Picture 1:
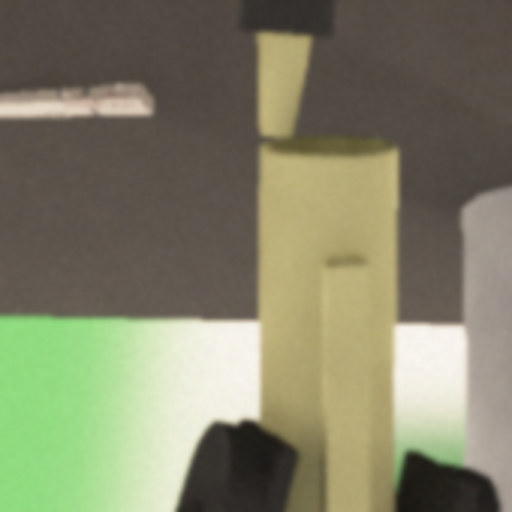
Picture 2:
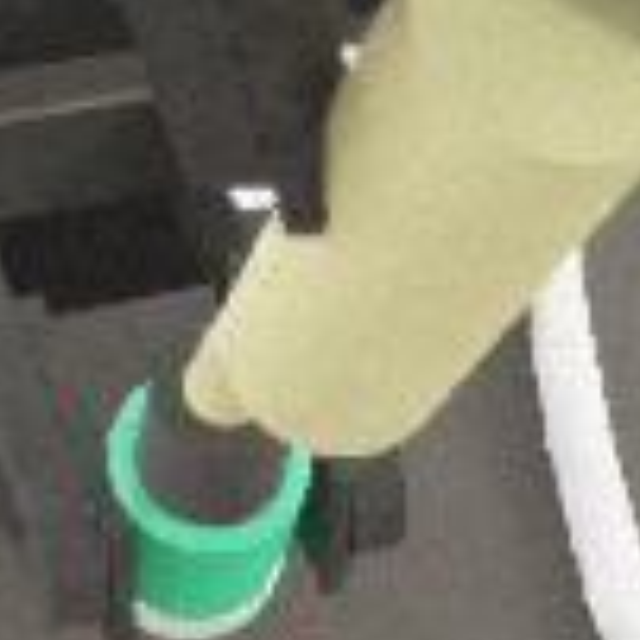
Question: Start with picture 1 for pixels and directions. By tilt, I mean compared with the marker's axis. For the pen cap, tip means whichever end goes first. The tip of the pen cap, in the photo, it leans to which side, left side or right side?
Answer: left
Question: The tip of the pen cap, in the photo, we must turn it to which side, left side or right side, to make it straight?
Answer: right
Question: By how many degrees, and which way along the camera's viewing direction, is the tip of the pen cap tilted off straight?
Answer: 3.1° toward the camera
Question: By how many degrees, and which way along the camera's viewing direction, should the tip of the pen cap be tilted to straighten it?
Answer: 3.1° away from the camera
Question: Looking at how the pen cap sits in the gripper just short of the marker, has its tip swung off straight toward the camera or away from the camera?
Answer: Its tip has swung 3.1° toward the camera.
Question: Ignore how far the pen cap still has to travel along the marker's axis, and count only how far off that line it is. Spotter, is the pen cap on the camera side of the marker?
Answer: No
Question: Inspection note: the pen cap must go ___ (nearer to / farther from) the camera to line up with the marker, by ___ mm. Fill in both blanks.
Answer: Nearer to, 2.4 mm
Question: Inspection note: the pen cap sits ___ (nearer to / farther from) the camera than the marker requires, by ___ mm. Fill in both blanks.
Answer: Farther from, 2.4 mm
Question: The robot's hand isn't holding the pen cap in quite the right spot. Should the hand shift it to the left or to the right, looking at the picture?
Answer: It should shift it to the left.
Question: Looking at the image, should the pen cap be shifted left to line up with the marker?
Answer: Yes
